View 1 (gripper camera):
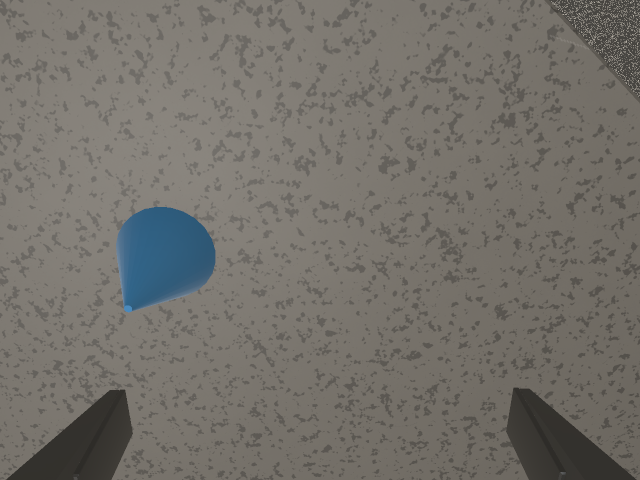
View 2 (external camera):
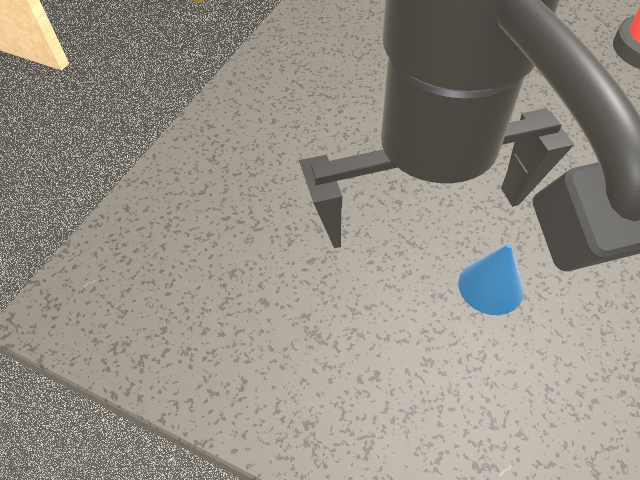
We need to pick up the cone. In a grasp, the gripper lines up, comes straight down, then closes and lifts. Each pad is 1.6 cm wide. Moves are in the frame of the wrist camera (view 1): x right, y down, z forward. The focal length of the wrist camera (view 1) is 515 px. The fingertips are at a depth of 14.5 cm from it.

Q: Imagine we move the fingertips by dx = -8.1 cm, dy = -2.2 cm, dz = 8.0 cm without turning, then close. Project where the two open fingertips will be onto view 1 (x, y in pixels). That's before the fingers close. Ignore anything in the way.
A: [12, 298] and [257, 297]

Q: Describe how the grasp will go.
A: It's held firmly, and lifts cleanly.

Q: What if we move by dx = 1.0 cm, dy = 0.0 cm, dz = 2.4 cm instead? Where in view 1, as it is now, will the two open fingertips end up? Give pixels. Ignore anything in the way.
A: [188, 386] and [513, 385]

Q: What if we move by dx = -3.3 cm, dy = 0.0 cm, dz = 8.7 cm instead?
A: [127, 346] and [364, 345]
